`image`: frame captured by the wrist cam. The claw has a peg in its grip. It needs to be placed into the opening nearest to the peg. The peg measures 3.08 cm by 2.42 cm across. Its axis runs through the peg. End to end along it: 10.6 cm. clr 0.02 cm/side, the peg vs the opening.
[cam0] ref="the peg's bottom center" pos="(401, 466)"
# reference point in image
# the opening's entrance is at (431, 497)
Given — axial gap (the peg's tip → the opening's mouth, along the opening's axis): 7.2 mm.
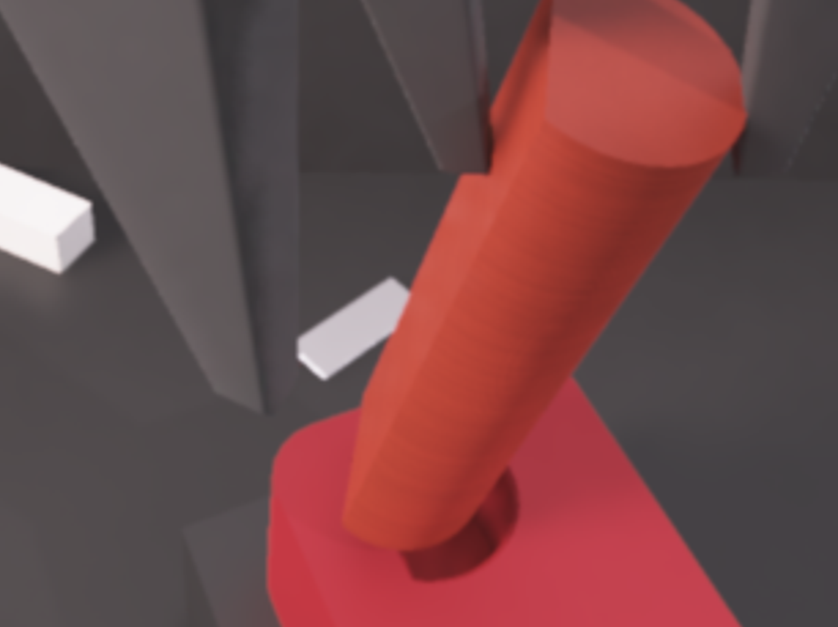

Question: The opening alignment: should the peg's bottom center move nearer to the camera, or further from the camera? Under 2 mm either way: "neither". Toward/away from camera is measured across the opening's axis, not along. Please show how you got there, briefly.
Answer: Bottom at (401, 466), opening at (431, 497)
Gap along the axis ≈ 7.2 mm
Pushed straight in, it lands at (397, 487)
Its miss has a component of 3.7 px further from the camera
Scale that way ≈ 4.84 px/mm
Offset = 3.7 / 4.84 = 0.8 mm
=> neither
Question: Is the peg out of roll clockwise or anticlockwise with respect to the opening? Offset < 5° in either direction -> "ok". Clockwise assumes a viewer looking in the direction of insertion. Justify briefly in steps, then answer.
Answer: Across its bottom, its midline runs from (335, 453) to (466, 478)
Matched to the opening, that would run from (339, 488) to (460, 445)
So it's rolled about 31° clockwise
=> Clockwise
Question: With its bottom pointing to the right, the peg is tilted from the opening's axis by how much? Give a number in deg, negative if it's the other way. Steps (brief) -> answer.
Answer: Bottom at (401, 466)
50 mm back along its center line: (481, 320)
If it were straight, that would be at (436, 284)
The difference has a component of 51.7 px to the right
At about 6.73 px/mm, that's 51.7 / 6.73 = 7.7 mm
Its upper end leans asin(7.7 / 50) = 9° that way, so its bottom points to the left
=> -9
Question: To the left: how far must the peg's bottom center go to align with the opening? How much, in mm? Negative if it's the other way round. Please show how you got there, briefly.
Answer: Bottom at (401, 466), opening at (431, 497)
Gap along the axis ≈ 7.2 mm
Pushed straight in, it lands at (397, 487)
Its miss has a component of 34.6 px to the left
Scale that way ≈ 5.45 px/mm
Offset = 34.6 / 5.45 = 6.3 mm
=> -6.3
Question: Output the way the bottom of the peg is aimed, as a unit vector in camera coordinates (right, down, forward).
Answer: [-0.36, 0.61, 0.71]
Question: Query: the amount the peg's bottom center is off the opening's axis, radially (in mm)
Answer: 6.4 mm
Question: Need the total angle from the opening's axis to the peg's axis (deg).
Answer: 10°
